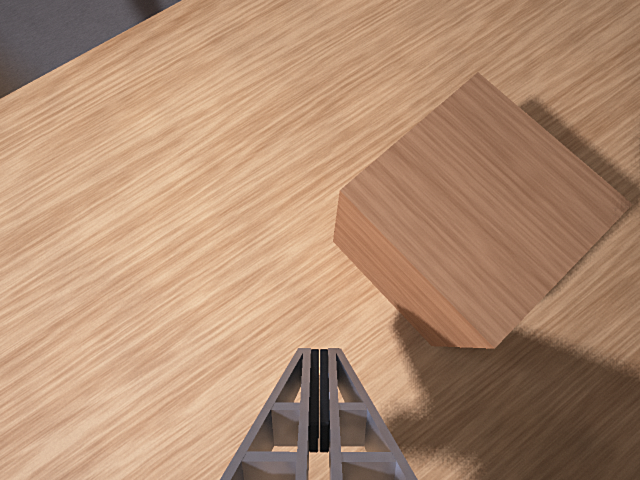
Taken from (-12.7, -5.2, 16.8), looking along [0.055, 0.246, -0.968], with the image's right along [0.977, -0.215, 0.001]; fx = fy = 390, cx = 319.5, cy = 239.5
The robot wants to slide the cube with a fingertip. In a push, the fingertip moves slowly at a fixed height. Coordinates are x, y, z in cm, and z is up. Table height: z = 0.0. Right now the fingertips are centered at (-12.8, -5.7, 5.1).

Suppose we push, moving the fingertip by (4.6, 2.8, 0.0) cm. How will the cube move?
It slides along with almost no turn.

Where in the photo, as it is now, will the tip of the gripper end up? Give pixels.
(445, 235)

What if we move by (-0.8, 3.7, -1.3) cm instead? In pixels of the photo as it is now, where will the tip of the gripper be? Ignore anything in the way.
(272, 253)

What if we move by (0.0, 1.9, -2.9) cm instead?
(308, 306)

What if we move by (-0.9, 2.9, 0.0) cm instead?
(268, 269)

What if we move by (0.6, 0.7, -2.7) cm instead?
(331, 333)
